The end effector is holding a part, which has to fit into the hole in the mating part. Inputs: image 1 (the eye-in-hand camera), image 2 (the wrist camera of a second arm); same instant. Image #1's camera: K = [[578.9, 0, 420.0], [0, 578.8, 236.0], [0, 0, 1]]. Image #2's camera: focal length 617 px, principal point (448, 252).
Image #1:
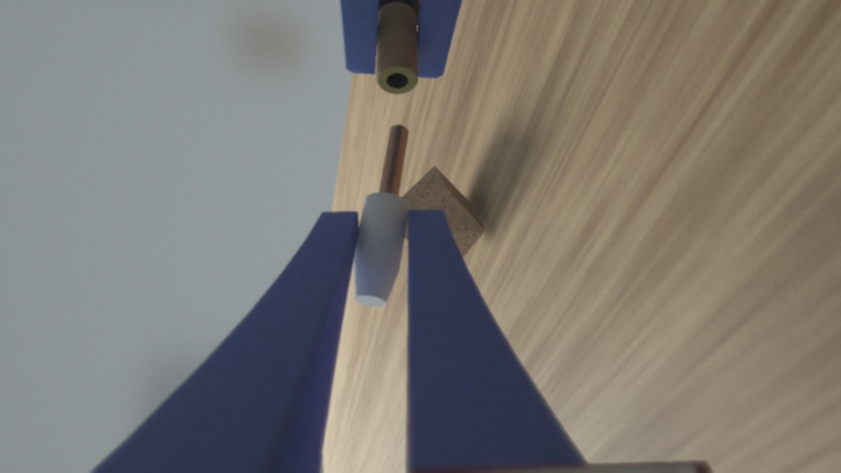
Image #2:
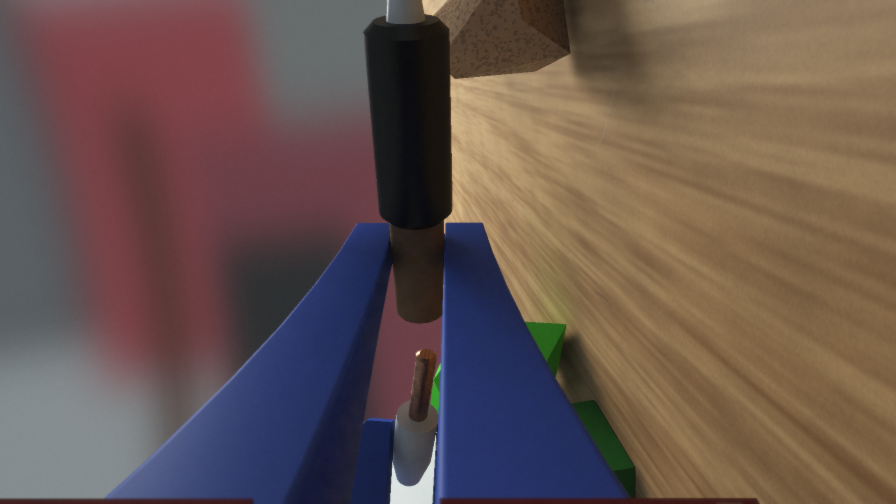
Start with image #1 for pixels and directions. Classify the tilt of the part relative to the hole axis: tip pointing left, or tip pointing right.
right
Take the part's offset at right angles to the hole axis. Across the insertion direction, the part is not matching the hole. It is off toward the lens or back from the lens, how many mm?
Back from the lens, 1 mm.
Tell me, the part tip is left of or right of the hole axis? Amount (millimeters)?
0 mm
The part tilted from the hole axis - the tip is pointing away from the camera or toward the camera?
toward
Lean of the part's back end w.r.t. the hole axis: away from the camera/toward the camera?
away
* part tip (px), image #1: (399, 128)
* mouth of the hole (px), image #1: (397, 80)
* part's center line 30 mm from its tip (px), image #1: (377, 259)
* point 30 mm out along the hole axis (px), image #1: (398, 200)
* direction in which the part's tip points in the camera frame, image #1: [0.13, -0.90, 0.42]
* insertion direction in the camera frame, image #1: [-0.03, -0.89, 0.46]
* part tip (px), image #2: (426, 354)
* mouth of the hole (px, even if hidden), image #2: (421, 308)
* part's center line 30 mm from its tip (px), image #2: (412, 452)
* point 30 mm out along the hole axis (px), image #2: (427, 425)
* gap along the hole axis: 12 mm
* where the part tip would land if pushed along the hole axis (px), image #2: (424, 304)
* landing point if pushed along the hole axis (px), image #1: (399, 84)
